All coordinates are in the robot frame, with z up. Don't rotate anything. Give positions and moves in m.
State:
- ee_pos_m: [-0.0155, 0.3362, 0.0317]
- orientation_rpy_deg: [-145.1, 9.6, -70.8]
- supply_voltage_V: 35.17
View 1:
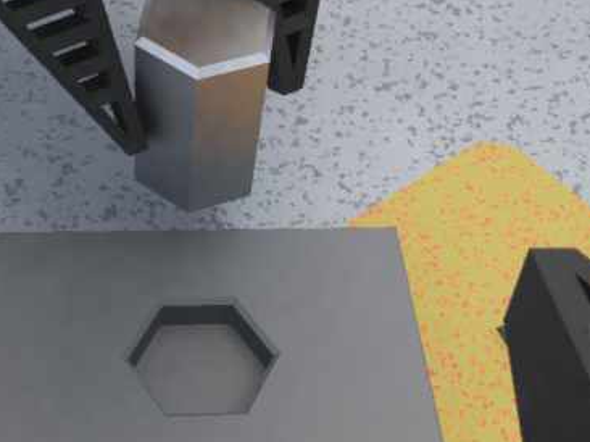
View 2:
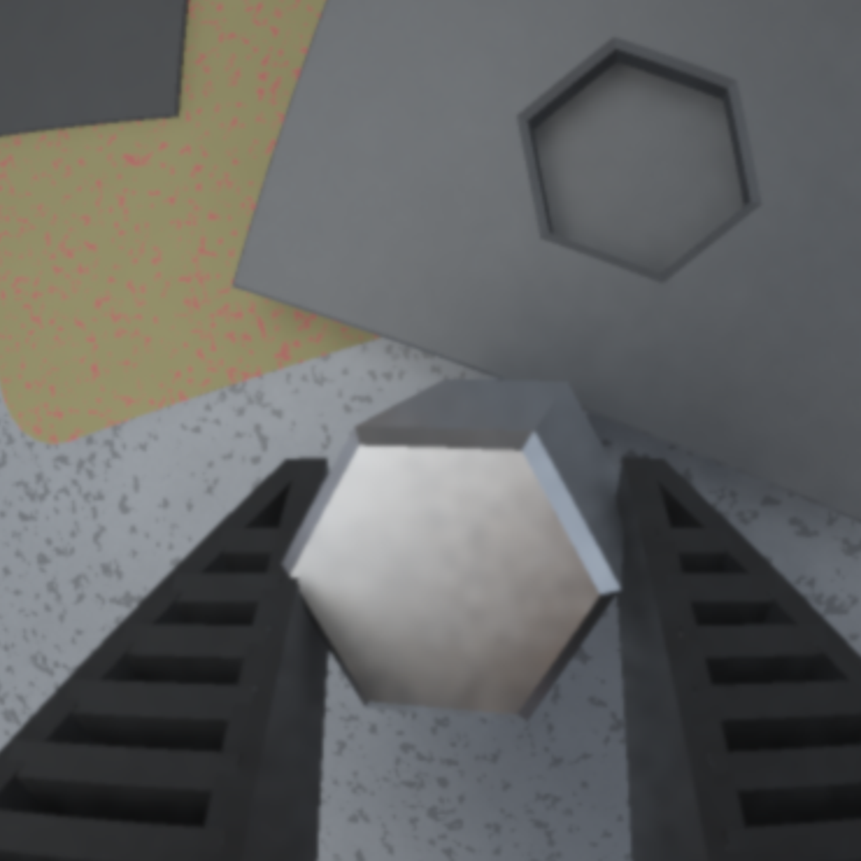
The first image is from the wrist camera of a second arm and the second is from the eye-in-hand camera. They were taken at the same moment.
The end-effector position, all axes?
[-0.0155, 0.3362, 0.0317]
